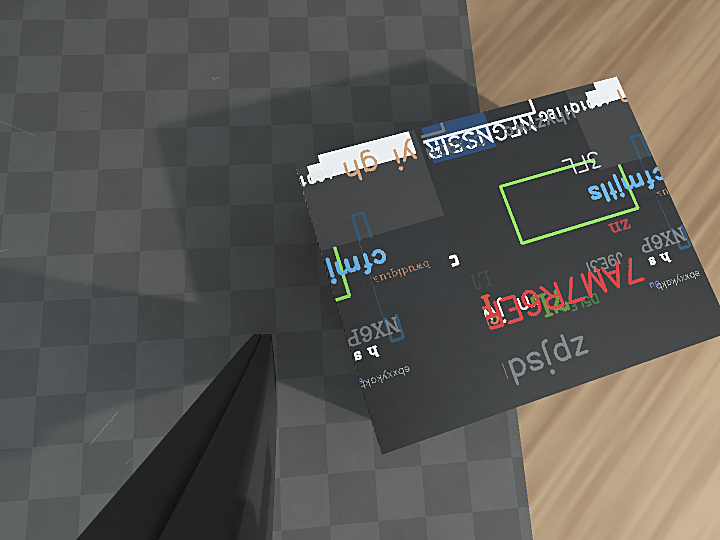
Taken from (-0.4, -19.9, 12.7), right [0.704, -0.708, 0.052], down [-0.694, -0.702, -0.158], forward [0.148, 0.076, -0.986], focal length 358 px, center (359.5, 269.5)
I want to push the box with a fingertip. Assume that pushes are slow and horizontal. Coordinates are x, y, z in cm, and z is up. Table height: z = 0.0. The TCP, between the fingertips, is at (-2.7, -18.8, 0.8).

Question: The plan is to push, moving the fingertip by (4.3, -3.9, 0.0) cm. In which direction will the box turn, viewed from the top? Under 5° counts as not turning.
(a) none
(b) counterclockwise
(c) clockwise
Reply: b

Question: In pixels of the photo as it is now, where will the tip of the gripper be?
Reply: (443, 342)

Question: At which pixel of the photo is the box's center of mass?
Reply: (486, 258)

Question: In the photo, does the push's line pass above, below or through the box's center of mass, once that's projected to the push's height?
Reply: Below it

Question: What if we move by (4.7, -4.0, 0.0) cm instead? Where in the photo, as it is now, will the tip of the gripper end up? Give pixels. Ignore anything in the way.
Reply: (454, 337)
